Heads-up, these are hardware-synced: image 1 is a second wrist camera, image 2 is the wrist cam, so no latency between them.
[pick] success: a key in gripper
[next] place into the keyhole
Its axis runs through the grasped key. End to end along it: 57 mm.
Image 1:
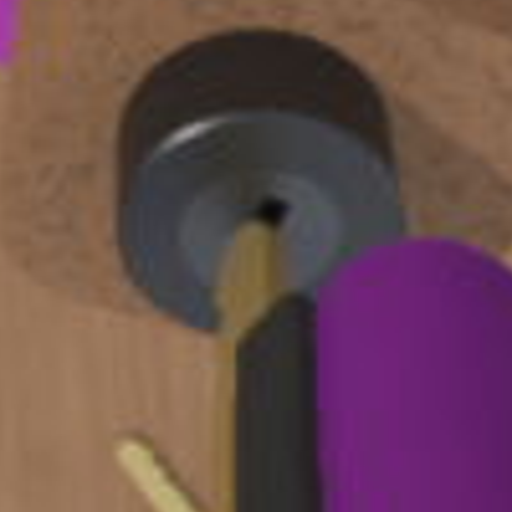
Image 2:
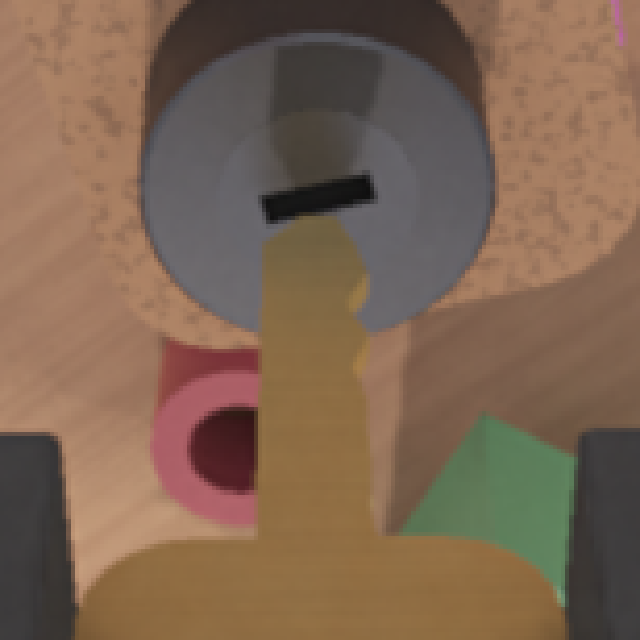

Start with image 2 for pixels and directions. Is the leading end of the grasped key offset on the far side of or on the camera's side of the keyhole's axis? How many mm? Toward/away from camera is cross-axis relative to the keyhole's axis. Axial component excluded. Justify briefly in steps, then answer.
Image 2: tip at (318, 228), keyhole at (318, 198)
Image 1: tip at (247, 238), keyhole at (260, 234)
Let g be the gap along the axis, d the offset away from image 2's camera, and s the offset to the right in image 2
s ≈ -0.1 mm
In image 2 it looks 2.0 mm out along the axis: 0.52 g + 0.86 d = 2.0
In image 1 it looks 0.2 mm out along the axis: 0.62 g - 0.49 d + 0.61 s = 0.2
Solving: g = 1.5 mm, d = 1.4 mm
Answer: far side, 1.4 mm

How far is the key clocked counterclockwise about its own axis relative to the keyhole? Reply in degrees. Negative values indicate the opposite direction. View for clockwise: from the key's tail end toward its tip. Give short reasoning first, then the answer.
Across its tip, its midline runs from (302, 228) to (335, 228)
Matched to the keyhole, that would run from (302, 231) to (334, 225)
So it's rolled about 14° clockwise
Answer: -14

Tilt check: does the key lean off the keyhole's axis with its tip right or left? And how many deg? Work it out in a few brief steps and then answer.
Tip at (318, 228)
30 mm back along its center line: (320, 542)
If it were straight, that would be at (330, 514)
The difference has a component of 11.5 px left
At about 18.01 px/mm, that's 11.5 / 18.01 = 0.6 mm
Its tail end leans asin(0.6 / 30) = 1° that way, so its tip points right
Answer: right, 1°

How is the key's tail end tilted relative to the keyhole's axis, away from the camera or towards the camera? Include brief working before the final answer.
Tip at (318, 228)
30 mm back along its center line: (320, 542)
If it were straight, that would be at (330, 514)
The difference has a component of 28.6 px away from the camera
At about 14.01 px/mm, that's 28.6 / 14.01 = 2.0 mm
Its tail end leans asin(2.0 / 30) = 4° that way, so its tip points towards the camera
Answer: away
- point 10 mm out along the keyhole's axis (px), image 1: (266, 314)
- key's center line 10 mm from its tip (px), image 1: (247, 313)
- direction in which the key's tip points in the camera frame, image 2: [-0.01, -0.65, 0.76]
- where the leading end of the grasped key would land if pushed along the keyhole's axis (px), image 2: (318, 216)
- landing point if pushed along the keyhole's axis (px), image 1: (246, 226)
